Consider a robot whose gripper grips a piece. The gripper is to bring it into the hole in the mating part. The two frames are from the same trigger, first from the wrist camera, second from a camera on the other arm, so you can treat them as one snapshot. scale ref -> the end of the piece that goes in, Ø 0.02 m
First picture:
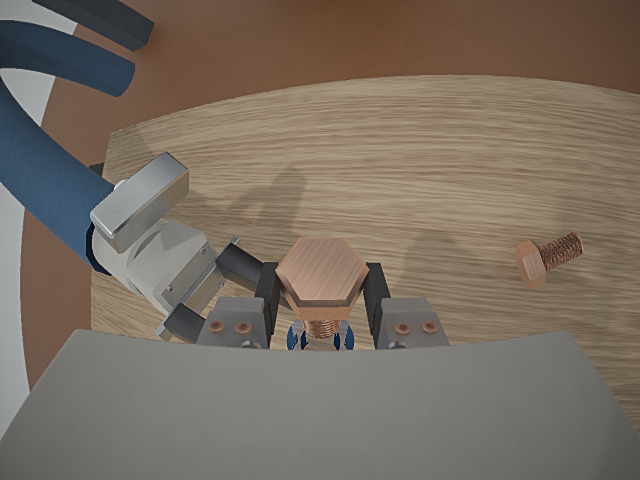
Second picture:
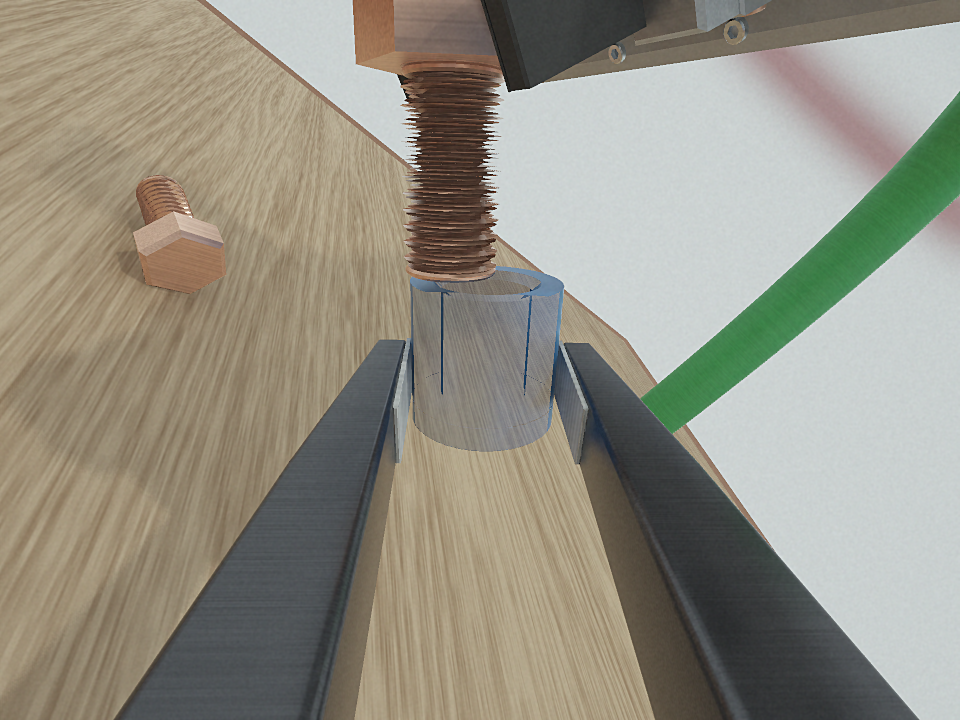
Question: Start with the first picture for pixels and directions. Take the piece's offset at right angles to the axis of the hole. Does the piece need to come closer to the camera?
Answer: Yes.

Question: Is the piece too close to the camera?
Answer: No.
